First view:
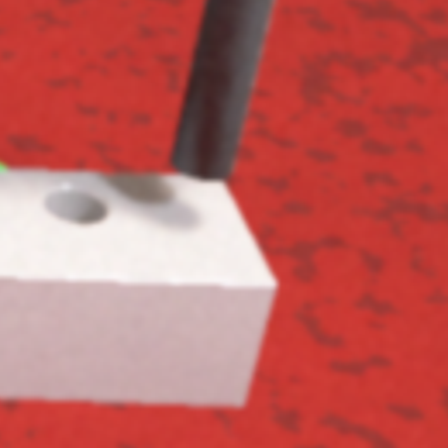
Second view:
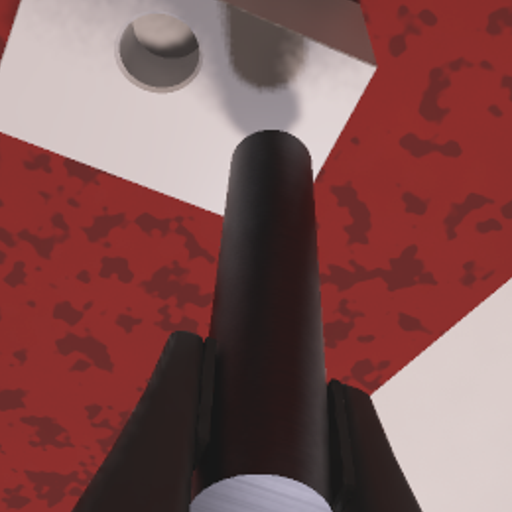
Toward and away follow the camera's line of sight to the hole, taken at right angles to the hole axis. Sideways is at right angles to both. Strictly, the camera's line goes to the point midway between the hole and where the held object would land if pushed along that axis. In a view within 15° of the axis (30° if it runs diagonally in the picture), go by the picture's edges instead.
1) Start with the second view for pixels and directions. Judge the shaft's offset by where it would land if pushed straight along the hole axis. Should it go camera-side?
Yes.
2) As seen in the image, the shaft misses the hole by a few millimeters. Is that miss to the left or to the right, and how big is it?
To the right, 29 mm
